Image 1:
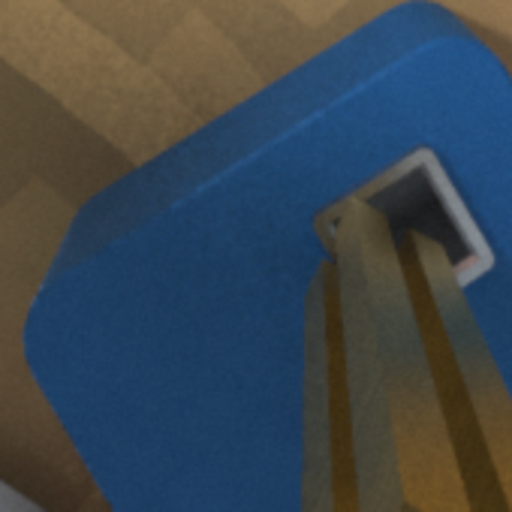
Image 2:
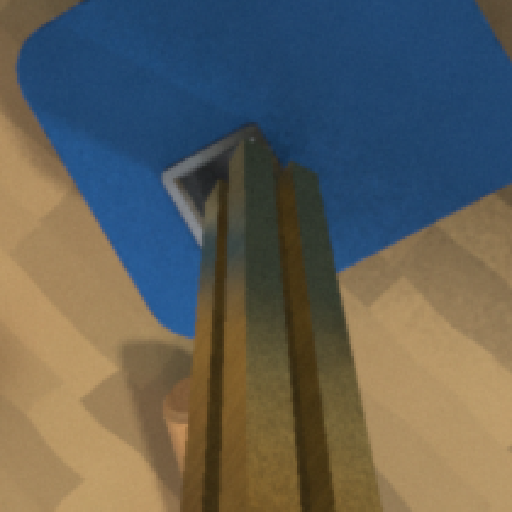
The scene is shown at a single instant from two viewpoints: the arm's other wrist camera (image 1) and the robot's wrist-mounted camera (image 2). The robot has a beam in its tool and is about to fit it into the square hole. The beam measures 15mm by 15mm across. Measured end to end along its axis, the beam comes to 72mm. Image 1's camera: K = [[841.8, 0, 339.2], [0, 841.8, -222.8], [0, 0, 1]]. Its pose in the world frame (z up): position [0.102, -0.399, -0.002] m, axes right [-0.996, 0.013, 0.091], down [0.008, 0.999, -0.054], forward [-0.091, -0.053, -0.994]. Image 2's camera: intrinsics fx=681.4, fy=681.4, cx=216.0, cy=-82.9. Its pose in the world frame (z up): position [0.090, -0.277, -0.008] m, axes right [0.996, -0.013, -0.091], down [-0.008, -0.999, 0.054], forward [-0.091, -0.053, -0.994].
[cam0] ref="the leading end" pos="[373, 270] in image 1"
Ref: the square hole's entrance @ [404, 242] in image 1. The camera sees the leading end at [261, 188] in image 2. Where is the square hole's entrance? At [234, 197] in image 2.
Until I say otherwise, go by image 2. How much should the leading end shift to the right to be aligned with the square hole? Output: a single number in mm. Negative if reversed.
-4.6

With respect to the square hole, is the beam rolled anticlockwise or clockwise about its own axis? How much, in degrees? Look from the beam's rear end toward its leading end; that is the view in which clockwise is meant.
Anticlockwise, 31.3°

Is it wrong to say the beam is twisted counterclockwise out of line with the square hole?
No

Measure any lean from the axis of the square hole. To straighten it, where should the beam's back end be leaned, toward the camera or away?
It should be leaned toward the camera.

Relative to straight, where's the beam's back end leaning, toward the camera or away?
It's leaning away from the camera.

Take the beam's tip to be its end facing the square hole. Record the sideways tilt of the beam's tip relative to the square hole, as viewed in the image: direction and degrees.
Left, 4.0°

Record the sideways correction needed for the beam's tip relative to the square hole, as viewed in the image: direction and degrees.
Right, 4.0°

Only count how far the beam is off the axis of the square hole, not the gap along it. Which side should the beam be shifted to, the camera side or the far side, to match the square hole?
The far side, 3.3 mm.

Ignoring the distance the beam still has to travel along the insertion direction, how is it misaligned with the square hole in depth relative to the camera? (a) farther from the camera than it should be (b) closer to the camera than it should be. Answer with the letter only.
b
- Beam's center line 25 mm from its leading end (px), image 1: [389, 347]
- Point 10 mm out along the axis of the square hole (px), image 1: [416, 278]
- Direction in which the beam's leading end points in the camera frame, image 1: [-0.03, 0.21, 0.98]
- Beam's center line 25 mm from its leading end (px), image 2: [266, 290]
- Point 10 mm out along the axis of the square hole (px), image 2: [231, 224]
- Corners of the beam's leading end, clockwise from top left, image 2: [243, 137], [317, 173], [277, 237], [205, 202]
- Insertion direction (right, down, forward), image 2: [0.09, -0.05, 0.99]
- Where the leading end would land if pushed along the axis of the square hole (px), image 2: [261, 183]
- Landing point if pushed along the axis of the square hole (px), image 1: [372, 263]
